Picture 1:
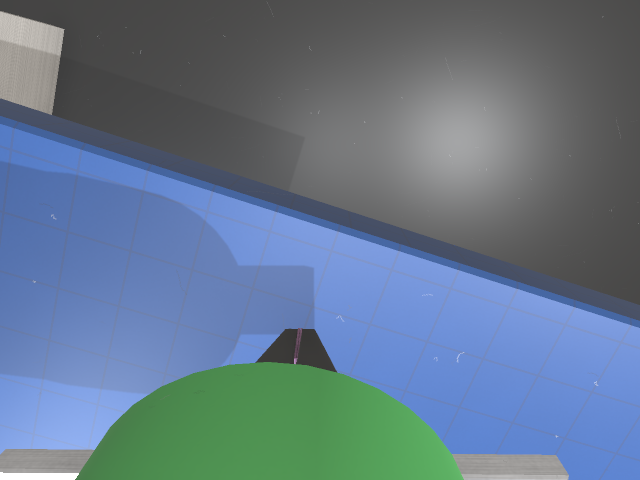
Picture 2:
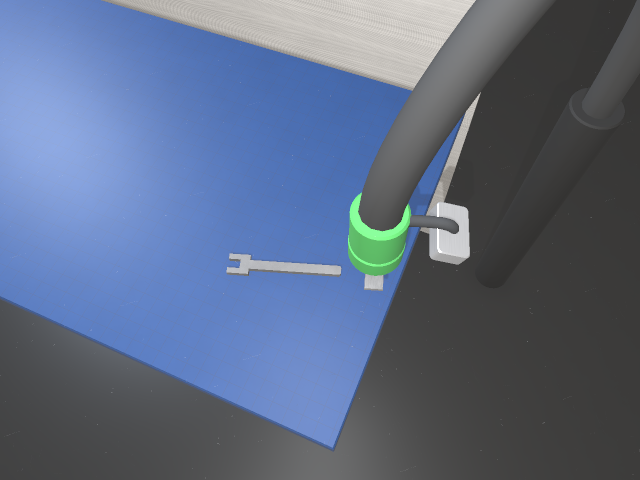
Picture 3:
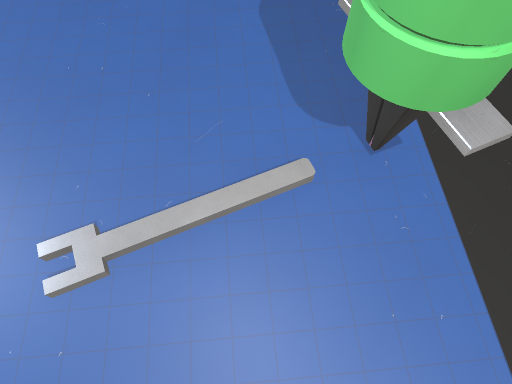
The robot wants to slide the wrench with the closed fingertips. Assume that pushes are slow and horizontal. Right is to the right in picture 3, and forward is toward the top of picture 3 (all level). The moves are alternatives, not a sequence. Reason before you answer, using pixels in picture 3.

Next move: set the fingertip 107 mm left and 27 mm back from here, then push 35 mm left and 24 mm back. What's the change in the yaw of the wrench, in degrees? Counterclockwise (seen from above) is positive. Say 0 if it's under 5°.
Center of mass: [174, 220]
Path: [208, 180] to [148, 215]
Looking along the push, its line passes 12 mm right of the center of mass.
The fingertip meets that side 79° from head-on, so it slides along it, and the force ends up near the center of mass.
Answer: 0

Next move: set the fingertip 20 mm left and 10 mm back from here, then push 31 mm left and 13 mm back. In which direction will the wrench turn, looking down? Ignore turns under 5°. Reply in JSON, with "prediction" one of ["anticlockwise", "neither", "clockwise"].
Center of mass: [174, 220]
Path: [343, 157] to [297, 174]
The line of the push goes through the center of mass.
That leaves almost no lever to turn it.
Answer: {"prediction": "neither"}
